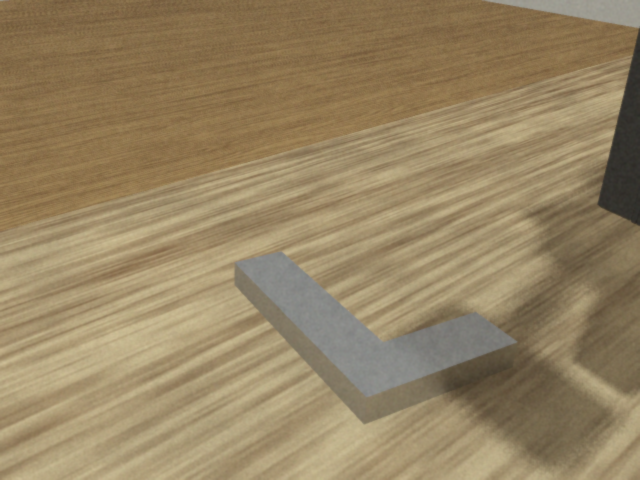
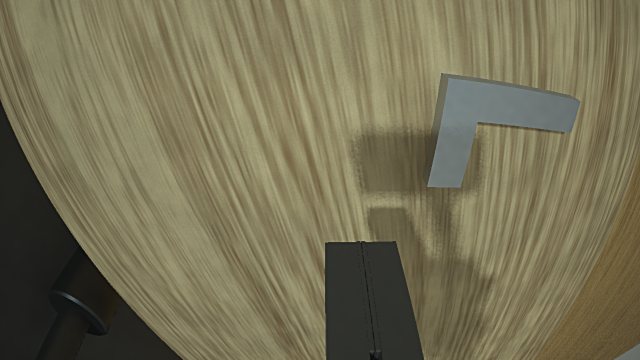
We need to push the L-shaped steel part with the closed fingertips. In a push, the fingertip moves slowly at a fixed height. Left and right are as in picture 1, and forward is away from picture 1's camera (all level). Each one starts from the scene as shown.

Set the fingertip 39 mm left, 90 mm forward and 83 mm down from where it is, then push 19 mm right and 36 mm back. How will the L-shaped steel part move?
It slides, and turns clockwise by about 25° (seen from above).

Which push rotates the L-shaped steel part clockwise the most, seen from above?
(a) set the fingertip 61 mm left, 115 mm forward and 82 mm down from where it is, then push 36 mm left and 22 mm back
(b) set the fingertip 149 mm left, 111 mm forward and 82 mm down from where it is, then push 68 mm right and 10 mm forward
(b)

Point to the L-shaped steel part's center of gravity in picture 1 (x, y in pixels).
[355, 334]

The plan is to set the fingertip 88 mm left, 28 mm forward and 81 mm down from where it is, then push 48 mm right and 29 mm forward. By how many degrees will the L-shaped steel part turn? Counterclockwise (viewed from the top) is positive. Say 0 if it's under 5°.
38

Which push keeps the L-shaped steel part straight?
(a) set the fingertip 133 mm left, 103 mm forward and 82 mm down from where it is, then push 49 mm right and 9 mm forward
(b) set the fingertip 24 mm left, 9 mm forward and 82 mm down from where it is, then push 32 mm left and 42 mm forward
(b)

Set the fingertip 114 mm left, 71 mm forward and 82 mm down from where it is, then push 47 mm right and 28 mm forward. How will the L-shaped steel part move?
It slides, and turns clockwise by about 40° (seen from above).

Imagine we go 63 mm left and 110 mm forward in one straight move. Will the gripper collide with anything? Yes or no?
No

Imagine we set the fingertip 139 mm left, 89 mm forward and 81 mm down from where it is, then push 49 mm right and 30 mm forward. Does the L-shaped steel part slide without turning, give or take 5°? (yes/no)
no

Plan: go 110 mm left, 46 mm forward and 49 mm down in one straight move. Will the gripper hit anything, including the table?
No

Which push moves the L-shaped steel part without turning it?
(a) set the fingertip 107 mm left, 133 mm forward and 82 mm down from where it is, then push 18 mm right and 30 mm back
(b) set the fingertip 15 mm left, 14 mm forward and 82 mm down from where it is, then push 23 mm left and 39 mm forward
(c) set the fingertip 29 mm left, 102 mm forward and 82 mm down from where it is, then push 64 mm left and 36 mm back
(a)
